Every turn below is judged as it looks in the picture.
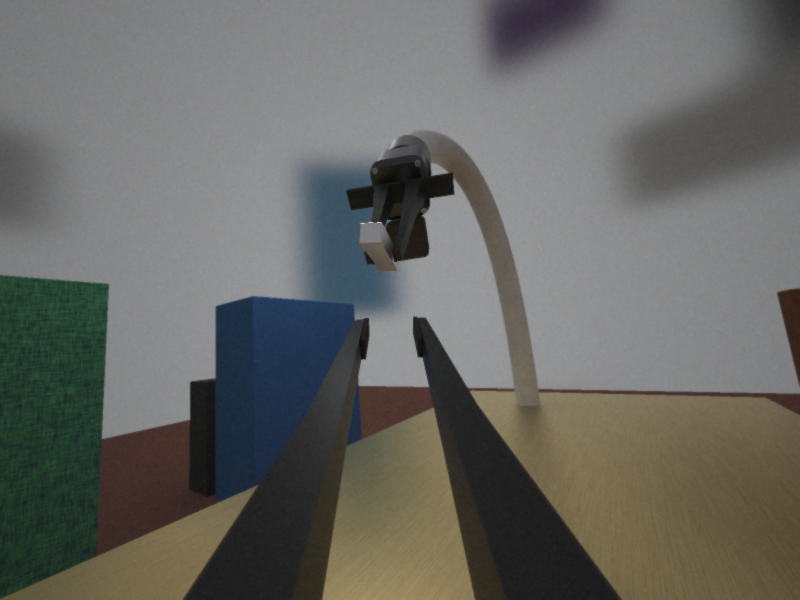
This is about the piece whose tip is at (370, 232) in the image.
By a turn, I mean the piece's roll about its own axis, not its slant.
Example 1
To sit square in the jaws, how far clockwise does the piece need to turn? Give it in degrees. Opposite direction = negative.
-5
